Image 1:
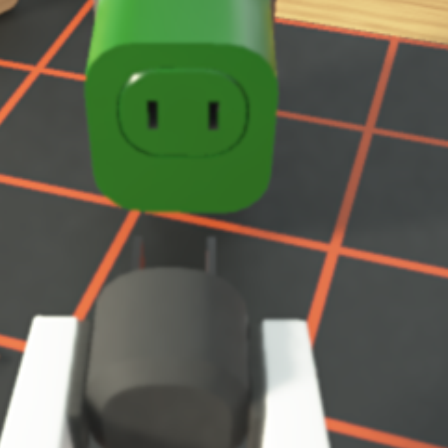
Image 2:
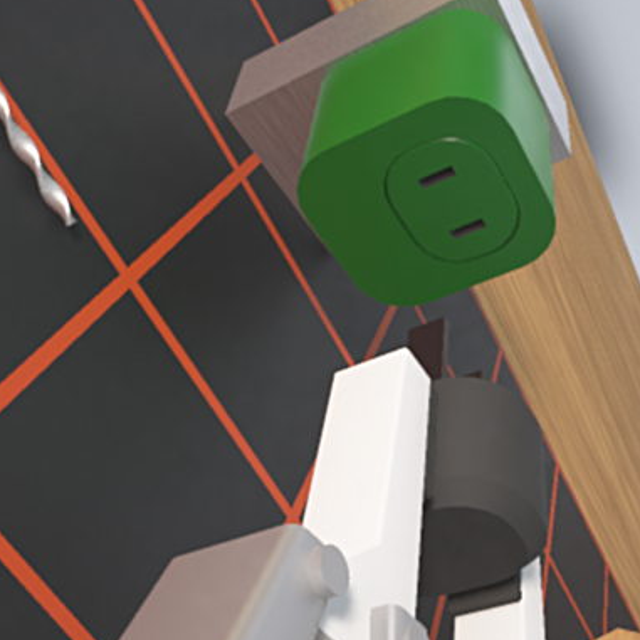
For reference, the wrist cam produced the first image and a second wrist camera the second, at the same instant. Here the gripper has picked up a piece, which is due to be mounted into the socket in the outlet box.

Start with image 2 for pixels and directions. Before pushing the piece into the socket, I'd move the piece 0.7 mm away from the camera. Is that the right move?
Yes. It's already straight, so go ahead.
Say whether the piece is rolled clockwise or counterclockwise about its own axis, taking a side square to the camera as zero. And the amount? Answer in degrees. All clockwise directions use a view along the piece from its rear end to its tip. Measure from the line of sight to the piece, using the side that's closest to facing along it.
29 deg counterclockwise
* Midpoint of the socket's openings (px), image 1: (183, 115)
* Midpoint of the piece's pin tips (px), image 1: (175, 248)
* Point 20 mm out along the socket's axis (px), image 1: (180, 176)
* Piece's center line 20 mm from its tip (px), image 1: (171, 335)
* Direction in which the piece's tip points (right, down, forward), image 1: [0.02, -0.75, 0.66]
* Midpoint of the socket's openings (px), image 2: (452, 203)
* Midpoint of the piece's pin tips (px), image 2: (447, 351)
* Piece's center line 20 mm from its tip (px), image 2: (443, 447)
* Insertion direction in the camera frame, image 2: [0.02, -0.75, 0.66]
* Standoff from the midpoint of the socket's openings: 40.8 mm
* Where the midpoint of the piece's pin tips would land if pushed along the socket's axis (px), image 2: (454, 200)
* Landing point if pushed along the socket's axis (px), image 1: (180, 112)
